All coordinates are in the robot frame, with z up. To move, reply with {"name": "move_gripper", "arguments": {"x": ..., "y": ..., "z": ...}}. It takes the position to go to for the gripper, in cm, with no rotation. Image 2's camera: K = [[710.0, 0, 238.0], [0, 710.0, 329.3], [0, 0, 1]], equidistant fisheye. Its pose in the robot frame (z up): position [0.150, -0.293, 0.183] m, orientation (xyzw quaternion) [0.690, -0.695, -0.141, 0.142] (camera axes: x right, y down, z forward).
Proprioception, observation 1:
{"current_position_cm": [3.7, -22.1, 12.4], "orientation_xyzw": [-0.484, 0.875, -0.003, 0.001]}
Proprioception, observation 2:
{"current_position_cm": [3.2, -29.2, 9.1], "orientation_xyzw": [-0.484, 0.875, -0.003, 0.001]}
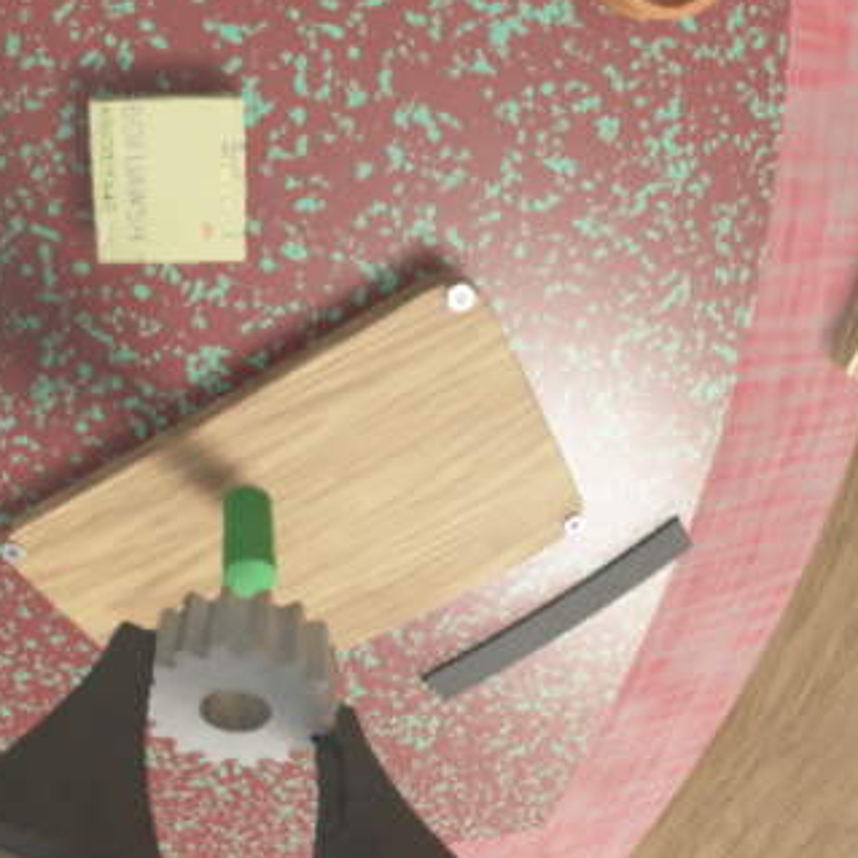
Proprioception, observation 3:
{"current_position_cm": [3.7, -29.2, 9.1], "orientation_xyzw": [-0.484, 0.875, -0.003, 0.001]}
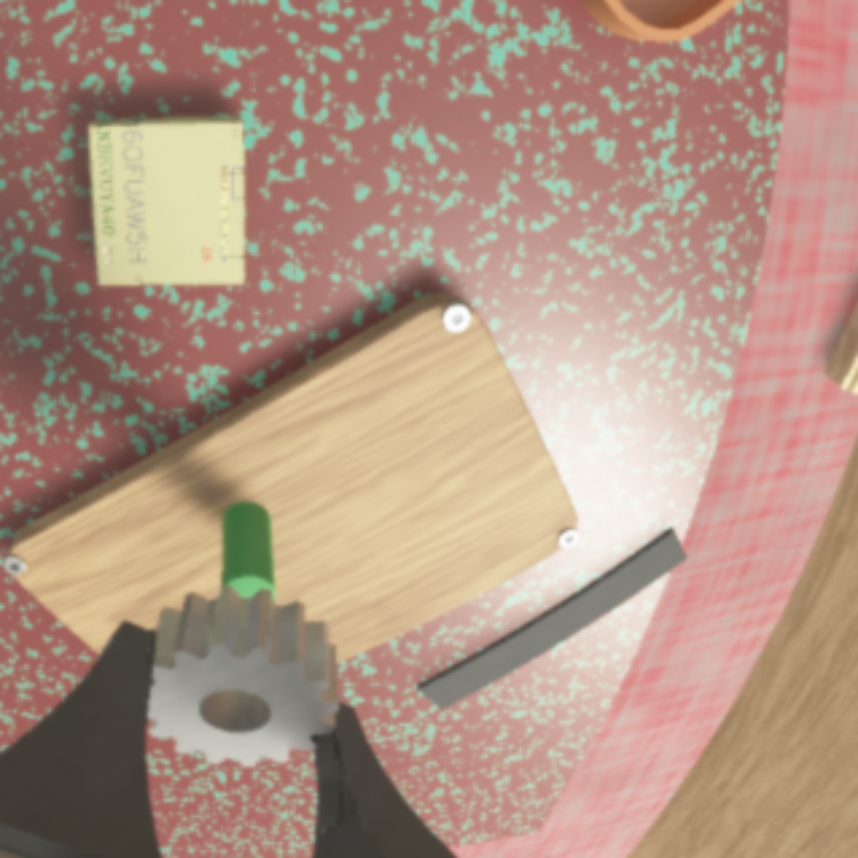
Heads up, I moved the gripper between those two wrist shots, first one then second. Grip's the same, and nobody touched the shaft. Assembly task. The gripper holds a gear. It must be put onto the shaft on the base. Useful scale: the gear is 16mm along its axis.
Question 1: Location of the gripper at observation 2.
[3.2, -29.2, 9.1]
